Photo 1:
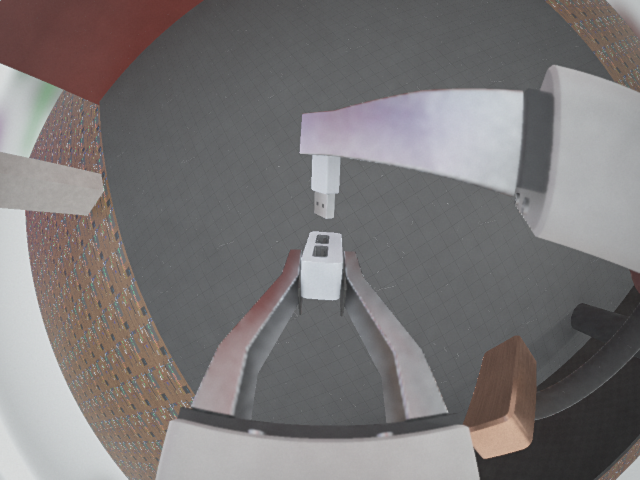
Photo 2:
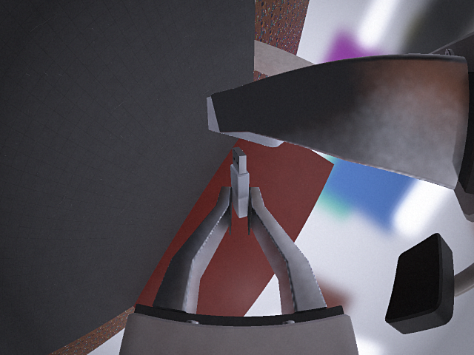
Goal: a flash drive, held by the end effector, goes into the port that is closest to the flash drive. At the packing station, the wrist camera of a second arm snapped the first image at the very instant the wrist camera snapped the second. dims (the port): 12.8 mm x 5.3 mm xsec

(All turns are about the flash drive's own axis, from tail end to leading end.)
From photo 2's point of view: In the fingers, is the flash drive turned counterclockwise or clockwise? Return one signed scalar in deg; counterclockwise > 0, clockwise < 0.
21
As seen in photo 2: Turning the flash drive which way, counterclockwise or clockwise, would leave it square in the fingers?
Clockwise
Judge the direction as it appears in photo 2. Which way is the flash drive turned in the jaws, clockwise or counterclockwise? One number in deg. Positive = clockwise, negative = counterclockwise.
-21
